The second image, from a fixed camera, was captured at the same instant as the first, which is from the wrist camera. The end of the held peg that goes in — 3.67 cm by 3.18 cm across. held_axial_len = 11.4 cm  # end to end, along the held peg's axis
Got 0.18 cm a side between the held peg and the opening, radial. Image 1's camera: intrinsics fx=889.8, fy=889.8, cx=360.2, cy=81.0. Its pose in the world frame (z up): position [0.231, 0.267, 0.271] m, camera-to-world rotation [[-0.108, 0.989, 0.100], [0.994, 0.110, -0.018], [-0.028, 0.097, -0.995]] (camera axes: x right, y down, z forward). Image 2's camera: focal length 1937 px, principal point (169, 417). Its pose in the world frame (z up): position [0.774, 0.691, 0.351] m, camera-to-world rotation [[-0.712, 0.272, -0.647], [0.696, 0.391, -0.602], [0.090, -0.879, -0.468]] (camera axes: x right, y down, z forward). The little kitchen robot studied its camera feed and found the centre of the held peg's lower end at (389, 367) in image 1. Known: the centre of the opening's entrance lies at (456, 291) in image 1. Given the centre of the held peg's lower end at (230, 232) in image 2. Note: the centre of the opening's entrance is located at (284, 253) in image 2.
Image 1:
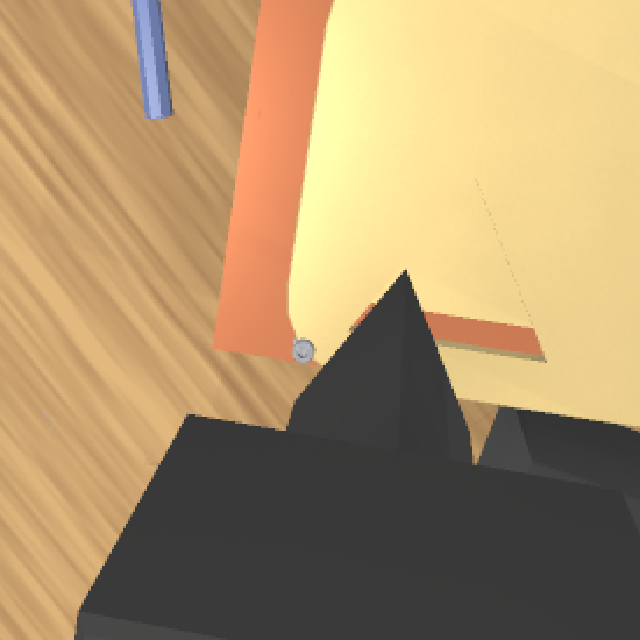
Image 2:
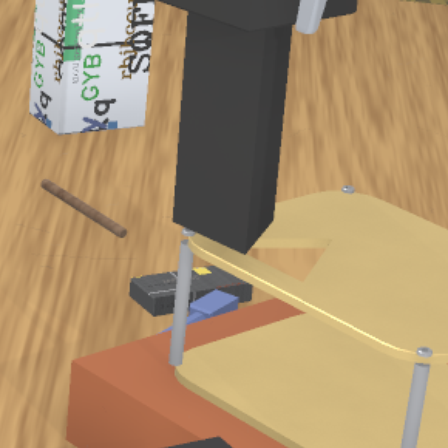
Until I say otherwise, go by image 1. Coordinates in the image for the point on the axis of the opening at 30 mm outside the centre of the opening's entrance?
(469, 347)
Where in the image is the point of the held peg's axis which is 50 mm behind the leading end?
(379, 504)
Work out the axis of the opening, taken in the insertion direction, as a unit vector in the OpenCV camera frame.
[0.03, -0.10, 0.99]
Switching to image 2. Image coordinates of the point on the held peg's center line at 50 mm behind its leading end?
(242, 92)
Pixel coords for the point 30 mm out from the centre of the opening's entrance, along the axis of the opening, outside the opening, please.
(294, 172)
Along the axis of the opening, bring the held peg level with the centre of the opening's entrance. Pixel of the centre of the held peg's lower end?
(228, 250)
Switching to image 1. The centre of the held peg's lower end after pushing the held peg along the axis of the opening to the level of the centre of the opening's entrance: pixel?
(389, 353)
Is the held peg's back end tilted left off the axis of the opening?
yes
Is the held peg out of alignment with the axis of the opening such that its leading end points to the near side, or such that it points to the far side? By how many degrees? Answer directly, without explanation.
far side, 0.6°
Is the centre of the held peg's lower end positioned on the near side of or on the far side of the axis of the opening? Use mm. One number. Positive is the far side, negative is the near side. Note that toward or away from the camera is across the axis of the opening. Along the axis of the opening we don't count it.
+12.2
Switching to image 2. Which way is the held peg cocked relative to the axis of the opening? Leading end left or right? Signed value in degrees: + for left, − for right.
-1.4
